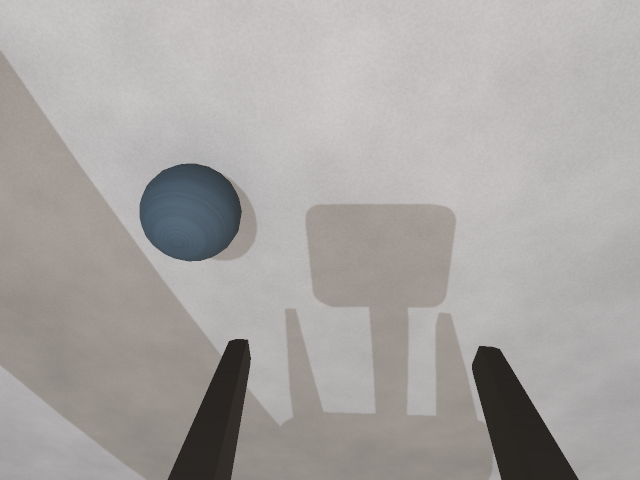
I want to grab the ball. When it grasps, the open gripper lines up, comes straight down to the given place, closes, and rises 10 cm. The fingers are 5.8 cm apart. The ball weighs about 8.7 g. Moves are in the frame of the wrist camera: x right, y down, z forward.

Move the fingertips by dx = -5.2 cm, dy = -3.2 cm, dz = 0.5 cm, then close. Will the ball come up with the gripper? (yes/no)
no

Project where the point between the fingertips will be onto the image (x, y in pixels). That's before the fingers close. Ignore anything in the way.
(165, 228)

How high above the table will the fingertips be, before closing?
3.3 cm

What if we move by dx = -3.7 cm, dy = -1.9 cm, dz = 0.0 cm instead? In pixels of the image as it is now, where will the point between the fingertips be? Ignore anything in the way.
(217, 279)

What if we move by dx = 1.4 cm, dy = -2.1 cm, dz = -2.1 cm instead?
(437, 277)

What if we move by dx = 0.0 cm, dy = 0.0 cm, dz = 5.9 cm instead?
(346, 311)

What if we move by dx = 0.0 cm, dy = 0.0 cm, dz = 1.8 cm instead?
(355, 335)
